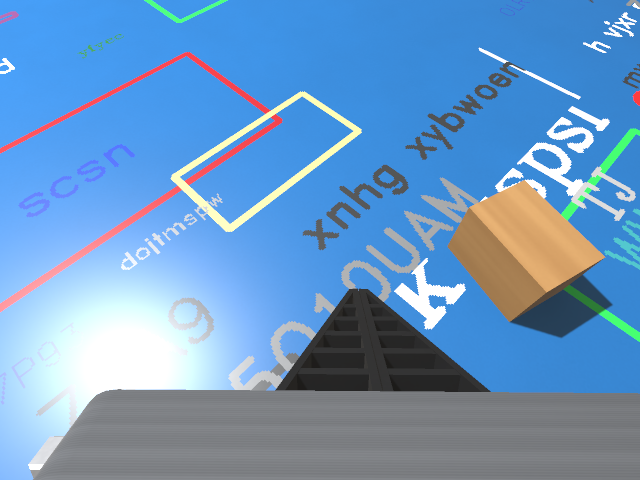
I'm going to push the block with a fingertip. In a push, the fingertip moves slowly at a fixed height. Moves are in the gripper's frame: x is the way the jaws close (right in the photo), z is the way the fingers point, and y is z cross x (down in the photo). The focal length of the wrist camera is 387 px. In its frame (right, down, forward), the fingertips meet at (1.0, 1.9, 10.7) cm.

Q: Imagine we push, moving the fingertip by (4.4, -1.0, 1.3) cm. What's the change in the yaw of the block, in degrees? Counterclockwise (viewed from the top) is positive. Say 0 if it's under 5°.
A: 0

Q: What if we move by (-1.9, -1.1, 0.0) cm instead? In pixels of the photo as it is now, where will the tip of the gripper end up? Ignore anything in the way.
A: (287, 270)
